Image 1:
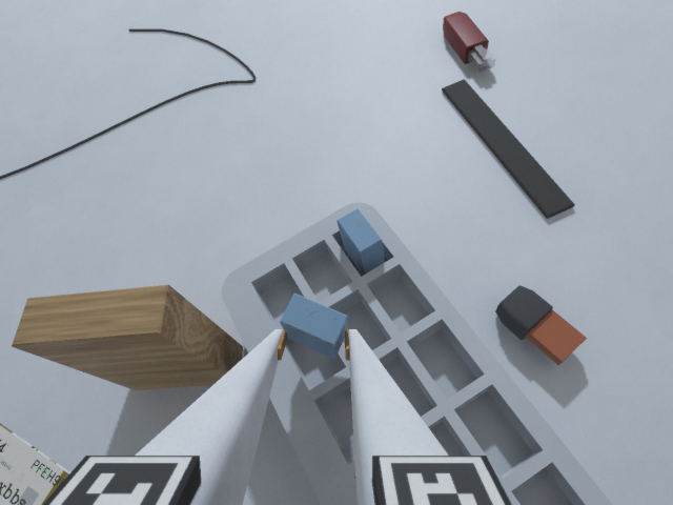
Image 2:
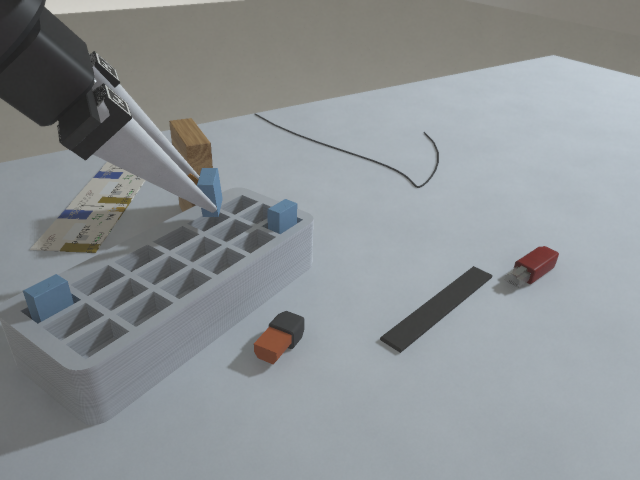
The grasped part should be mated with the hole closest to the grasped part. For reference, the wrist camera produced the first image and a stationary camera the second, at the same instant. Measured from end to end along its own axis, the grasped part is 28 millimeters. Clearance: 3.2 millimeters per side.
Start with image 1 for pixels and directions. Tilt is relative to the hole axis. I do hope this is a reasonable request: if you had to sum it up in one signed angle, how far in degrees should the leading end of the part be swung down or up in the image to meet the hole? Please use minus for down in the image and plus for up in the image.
-5.8°

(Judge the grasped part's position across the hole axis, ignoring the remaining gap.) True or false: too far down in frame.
False

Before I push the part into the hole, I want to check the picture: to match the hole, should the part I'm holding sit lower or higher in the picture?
lower

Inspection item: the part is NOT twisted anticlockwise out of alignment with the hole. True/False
False

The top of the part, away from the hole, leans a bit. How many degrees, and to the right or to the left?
8.9° to the right

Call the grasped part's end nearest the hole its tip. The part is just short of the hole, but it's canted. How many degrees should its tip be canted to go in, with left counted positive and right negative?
-8.9°

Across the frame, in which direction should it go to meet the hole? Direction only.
left

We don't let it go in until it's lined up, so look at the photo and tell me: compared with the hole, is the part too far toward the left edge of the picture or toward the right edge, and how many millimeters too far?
Toward the right edge, 4.4 mm

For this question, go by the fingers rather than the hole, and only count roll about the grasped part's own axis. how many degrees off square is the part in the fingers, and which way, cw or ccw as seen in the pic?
23.7° cw

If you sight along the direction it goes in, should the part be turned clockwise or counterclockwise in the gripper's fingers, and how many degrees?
Counterclockwise, 23.7 degrees
